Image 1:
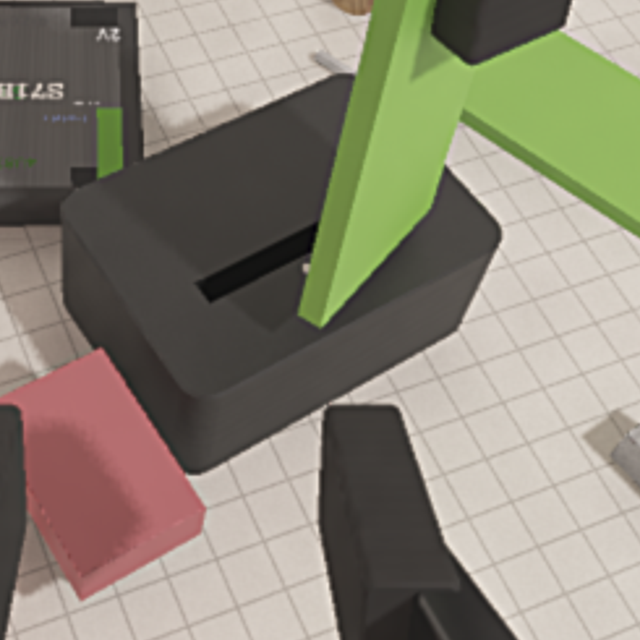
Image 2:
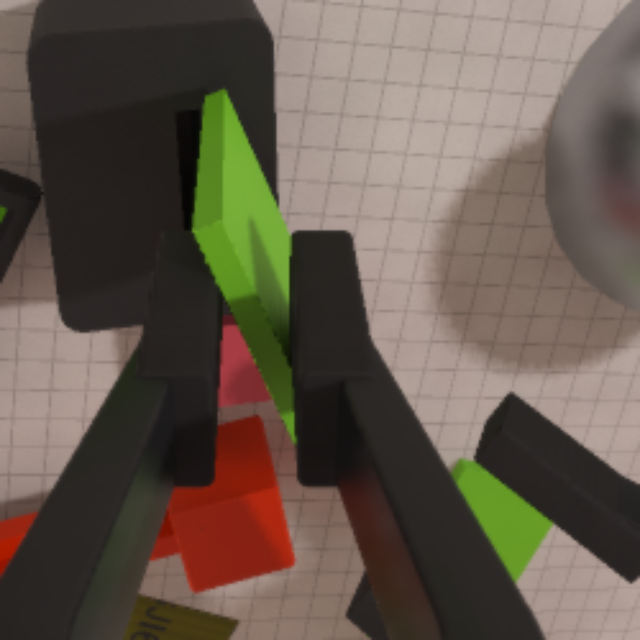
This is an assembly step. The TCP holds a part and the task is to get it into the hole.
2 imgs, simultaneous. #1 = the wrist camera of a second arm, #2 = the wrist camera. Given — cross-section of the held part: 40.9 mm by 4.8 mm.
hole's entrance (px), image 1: [290, 248]
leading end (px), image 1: [367, 259]
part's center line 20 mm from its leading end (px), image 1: [389, 181]
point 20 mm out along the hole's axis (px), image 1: [306, 185]
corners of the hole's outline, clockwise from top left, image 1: [193, 282], [366, 197], [383, 216], [209, 303]
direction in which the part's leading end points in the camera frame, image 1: [-0.09, 0.70, 0.71]
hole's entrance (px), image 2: [193, 193]
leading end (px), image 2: [251, 173]
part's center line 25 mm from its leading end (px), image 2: [253, 216]
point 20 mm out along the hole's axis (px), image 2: [201, 235]
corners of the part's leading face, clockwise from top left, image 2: [204, 96], [224, 88], [295, 246], [276, 254]
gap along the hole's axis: 7.3 mm
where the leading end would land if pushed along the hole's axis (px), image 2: [246, 159]
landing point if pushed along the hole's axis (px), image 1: [359, 281]

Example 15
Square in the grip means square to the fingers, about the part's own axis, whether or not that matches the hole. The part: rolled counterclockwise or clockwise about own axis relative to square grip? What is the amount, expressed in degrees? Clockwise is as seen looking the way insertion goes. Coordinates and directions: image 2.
23° counterclockwise

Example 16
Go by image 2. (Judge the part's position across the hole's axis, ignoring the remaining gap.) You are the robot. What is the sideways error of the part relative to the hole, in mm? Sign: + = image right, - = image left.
+14.0 mm

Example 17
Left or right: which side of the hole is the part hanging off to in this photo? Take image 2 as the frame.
right

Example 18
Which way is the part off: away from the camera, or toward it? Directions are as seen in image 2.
toward

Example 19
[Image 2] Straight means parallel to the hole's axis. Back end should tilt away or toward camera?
away

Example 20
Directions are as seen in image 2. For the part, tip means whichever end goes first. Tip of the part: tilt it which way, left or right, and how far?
6° to the left

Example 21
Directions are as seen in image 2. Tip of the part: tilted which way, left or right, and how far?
6° to the right

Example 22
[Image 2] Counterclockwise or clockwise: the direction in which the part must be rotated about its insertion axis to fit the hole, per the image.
clockwise

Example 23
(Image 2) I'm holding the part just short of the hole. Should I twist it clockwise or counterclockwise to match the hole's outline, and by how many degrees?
Clockwise, 20 degrees.
